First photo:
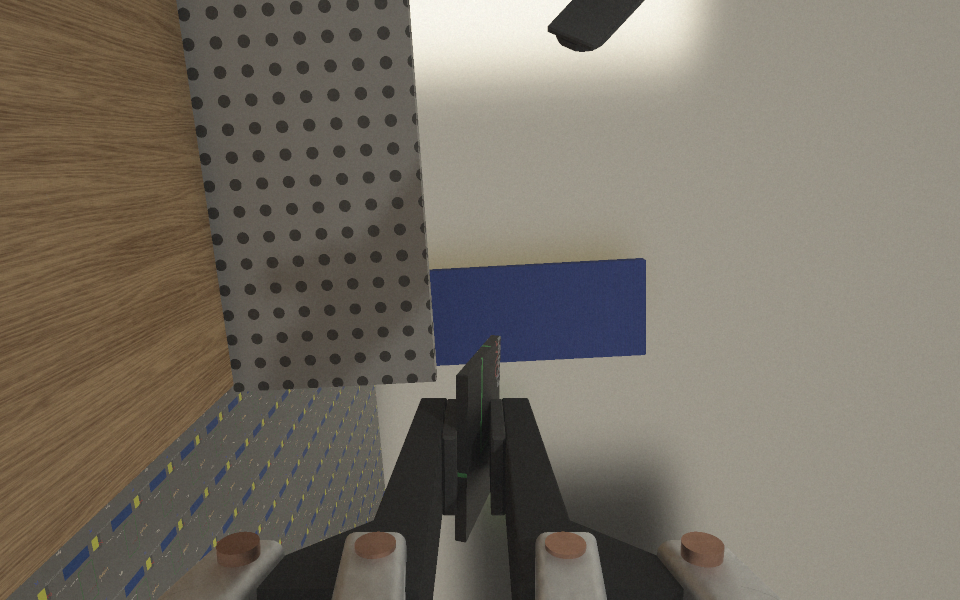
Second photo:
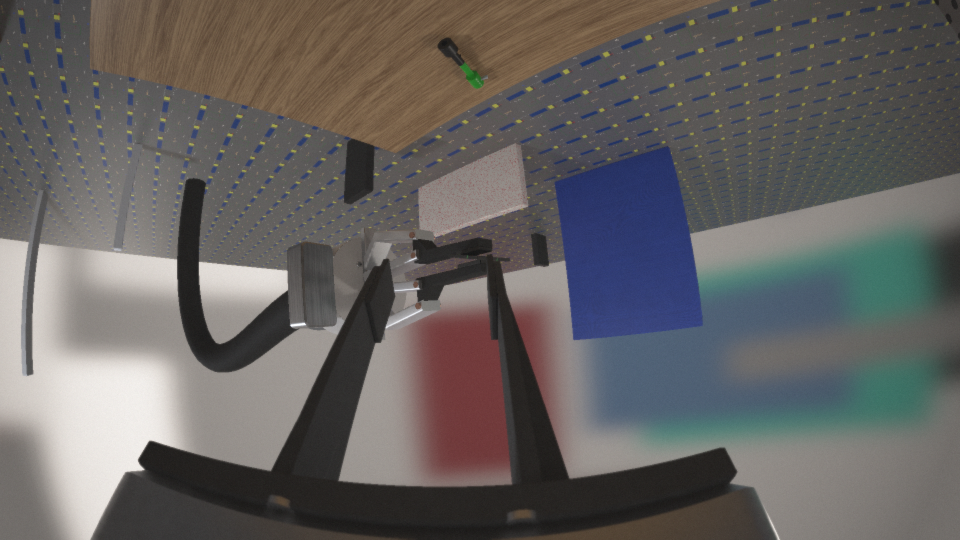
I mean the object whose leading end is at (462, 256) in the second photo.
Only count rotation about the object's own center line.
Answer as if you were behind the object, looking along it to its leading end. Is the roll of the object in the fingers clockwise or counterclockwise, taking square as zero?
counterclockwise

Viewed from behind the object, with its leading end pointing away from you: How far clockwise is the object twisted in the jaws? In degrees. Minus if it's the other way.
-15

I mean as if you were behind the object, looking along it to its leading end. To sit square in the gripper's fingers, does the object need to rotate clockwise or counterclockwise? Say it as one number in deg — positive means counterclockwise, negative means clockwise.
-15
